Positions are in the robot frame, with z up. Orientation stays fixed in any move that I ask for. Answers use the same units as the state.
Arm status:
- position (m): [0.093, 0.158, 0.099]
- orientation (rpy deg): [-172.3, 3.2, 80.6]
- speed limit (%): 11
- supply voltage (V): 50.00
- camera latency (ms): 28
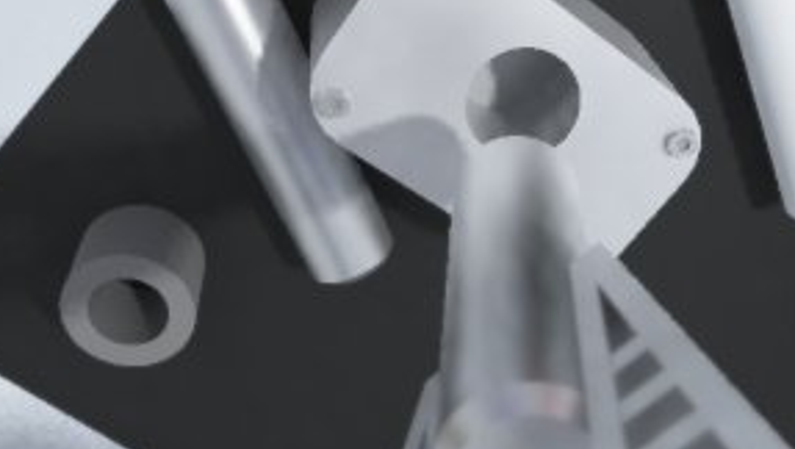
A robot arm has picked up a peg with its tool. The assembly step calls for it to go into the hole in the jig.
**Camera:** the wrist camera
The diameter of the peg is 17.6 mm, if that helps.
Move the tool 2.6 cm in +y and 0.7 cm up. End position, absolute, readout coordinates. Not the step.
[0.093, 0.184, 0.106]
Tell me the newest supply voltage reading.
50.00 V
